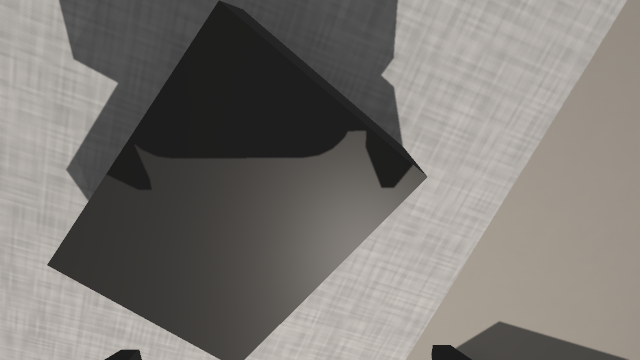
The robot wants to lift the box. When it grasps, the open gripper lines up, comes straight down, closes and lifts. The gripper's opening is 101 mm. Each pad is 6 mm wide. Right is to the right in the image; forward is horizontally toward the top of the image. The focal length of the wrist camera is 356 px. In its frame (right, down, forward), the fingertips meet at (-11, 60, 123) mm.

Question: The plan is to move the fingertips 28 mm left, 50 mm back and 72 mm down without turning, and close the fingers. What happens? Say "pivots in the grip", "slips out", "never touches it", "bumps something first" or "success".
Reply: slips out

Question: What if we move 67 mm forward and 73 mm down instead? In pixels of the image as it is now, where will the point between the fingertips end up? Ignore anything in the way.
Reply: (292, 115)

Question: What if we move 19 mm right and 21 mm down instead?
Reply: (338, 309)

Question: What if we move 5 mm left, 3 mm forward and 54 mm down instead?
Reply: (283, 256)

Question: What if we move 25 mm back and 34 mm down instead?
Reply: (294, 331)

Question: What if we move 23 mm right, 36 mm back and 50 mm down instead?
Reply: (341, 324)
